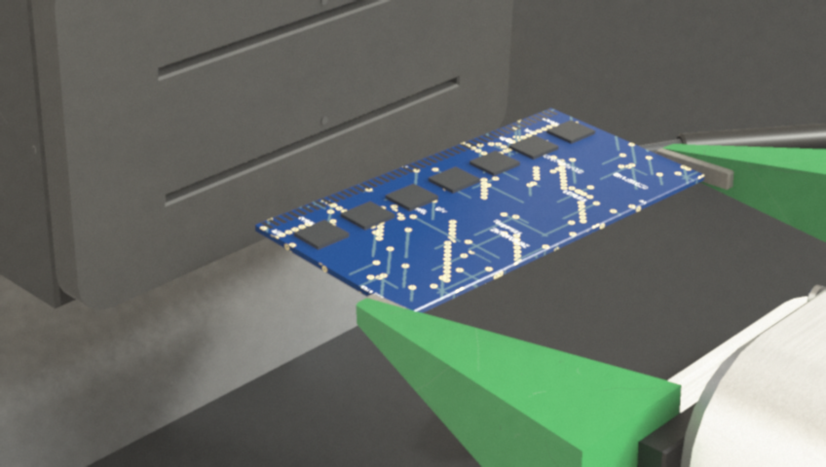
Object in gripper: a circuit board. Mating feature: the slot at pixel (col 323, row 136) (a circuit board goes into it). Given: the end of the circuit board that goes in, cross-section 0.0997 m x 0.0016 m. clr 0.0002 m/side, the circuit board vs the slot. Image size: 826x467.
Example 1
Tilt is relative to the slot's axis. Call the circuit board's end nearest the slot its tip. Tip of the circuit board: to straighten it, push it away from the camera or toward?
Toward
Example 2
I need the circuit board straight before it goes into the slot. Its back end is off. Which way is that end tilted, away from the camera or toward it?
Toward the camera.
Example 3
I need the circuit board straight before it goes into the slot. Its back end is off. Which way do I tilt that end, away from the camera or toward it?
Away from the camera.
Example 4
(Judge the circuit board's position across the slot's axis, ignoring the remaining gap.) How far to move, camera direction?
10.9 mm toward the camera.
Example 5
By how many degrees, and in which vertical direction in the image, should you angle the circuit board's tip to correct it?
2° down
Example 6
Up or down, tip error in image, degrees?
Up 2°
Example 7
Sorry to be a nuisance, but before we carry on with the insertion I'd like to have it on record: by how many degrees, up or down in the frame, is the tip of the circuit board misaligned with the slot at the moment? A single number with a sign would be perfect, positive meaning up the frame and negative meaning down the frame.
+2°
